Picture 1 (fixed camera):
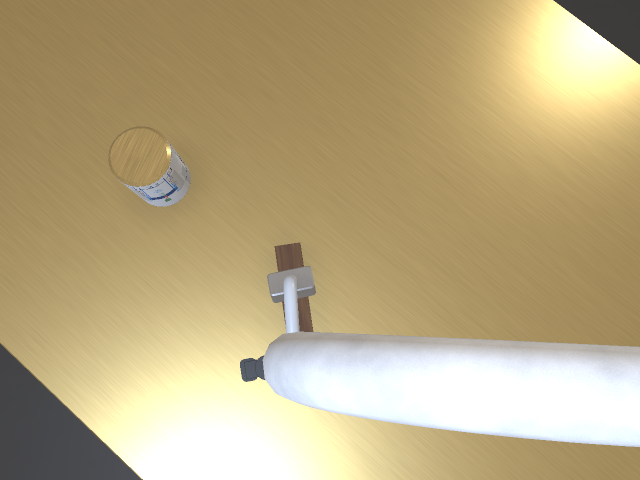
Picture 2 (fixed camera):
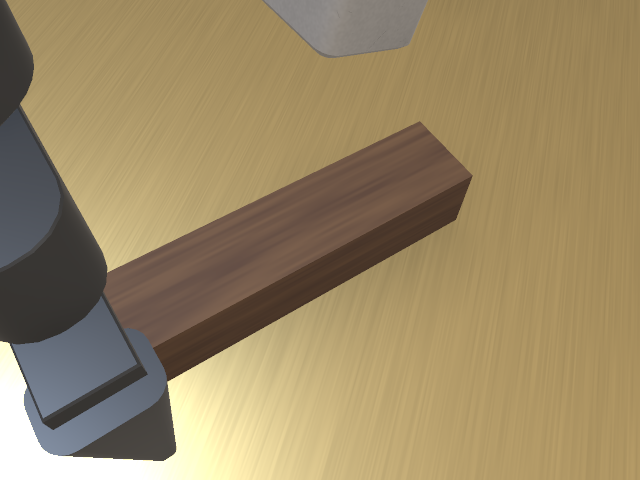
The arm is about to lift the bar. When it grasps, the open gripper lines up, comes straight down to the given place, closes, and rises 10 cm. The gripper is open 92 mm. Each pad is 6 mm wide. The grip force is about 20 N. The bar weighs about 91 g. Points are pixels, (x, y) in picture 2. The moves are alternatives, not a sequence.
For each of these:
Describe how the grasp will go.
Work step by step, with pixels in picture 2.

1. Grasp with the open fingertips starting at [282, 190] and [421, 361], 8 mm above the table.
Way in: clear.
The fingers overlap it by 22 mm from their tips.
Width at the pads: 40 mm
Once gripped, the pads press on it about 10° from head-on.
Weight: about 91 g
Center of mass: [285, 251], 18 mm horizontally from the middle of where it's gripped
The pads can hold that.
Answer: It's held firmly, and lifts cleanly.

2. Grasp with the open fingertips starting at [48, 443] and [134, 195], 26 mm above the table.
Way in: clear.
The fingers overlap it by 5 mm from their tips.
They meet a corner or a slope.
That's too steep for friction to hold.
Answer: It slips out as the fingers close.

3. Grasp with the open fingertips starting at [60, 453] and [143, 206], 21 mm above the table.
Way in: clear.
The fingers overlap it by 9 mm from their tips.
They meet a corner or a slope.
That's too steep for friction to hold.
Answer: It slips out as the fingers close.

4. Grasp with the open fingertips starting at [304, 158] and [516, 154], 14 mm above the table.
Way in: clear.
The fingers overlap it by 16 mm from their tips.
They meet a corner or a slope.
That's too steep for friction to hold.
Answer: It slips out as the fingers close.

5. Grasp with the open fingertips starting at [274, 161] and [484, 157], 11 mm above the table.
Way in: clear.
The fingers overlap it by 20 mm from their tips.
They only catch its edge, so the first finger pushes it aside.
Answer: A finger catches its edge, and pushes it aside.
